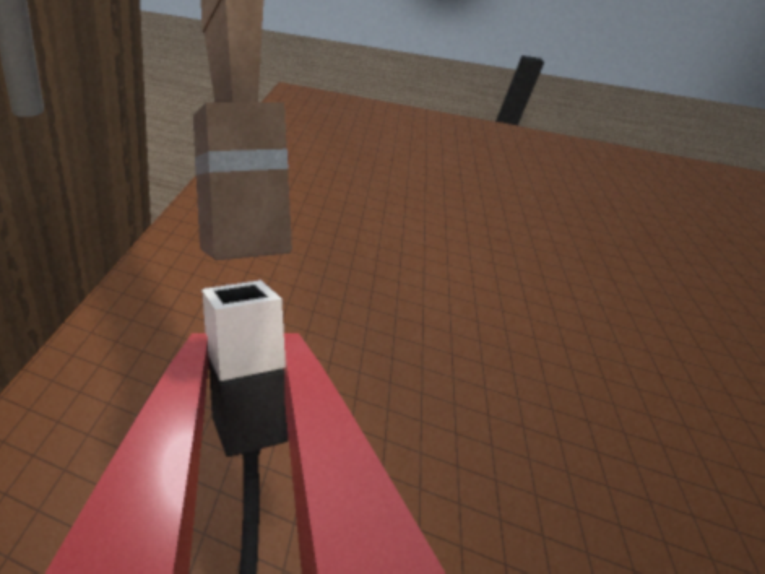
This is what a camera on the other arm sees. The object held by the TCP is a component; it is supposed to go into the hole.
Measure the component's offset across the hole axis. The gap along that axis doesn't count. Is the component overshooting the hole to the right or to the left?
right
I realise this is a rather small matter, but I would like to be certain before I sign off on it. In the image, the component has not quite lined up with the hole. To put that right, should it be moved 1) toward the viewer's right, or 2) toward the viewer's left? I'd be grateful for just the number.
2
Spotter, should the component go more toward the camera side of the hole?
No
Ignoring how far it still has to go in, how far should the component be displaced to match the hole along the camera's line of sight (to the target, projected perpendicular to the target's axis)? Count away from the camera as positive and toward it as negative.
+61.1 mm
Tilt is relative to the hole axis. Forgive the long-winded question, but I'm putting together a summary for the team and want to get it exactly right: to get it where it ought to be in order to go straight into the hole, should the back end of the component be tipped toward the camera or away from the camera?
Toward
